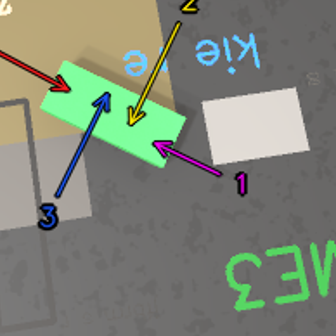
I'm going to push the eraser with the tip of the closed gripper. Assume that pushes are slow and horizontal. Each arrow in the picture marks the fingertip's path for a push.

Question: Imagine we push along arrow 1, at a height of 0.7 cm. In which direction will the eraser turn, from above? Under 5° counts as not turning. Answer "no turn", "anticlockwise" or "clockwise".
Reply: no turn
